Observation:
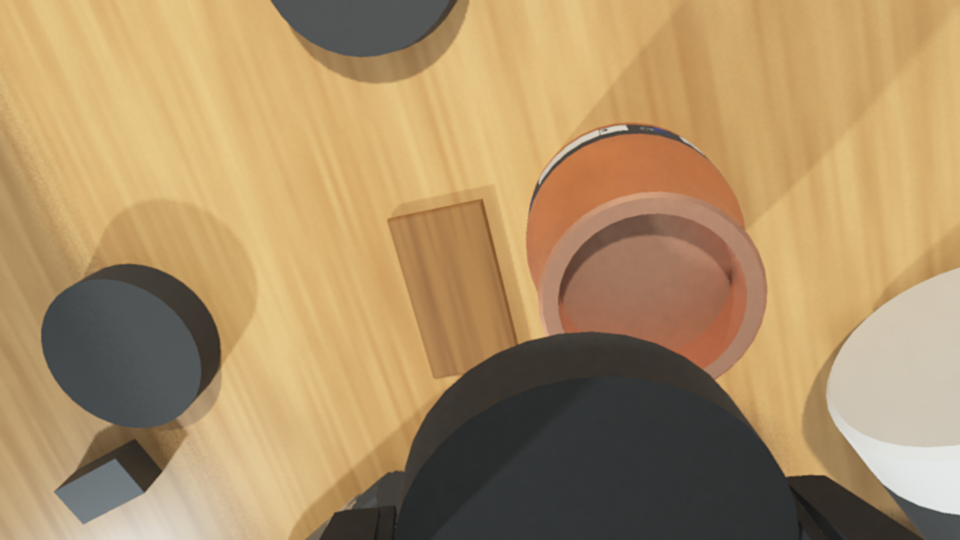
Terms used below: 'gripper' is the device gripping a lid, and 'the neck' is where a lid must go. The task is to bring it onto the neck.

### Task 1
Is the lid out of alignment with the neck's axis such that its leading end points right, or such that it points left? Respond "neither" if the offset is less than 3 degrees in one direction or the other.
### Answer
Left
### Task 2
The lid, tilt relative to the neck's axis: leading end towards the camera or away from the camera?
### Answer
Away
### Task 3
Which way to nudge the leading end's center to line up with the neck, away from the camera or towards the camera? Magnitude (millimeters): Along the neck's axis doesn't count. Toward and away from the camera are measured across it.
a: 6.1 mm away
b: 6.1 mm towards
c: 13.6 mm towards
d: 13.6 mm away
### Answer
b
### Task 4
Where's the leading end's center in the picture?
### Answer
(579, 494)
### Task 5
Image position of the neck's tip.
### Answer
(651, 302)
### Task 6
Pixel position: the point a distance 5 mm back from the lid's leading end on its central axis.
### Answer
(584, 517)
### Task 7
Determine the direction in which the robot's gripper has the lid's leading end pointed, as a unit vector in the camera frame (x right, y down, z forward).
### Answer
[-0.01, -0.30, 0.95]
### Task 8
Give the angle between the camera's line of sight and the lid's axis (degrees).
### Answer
35.9 degrees
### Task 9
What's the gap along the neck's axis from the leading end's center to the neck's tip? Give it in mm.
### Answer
47.8 mm
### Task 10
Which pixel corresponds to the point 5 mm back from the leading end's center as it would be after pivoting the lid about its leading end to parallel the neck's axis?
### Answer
(580, 518)
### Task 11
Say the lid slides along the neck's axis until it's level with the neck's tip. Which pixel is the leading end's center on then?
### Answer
(572, 342)
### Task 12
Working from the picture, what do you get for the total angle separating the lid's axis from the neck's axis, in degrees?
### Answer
7.2 degrees
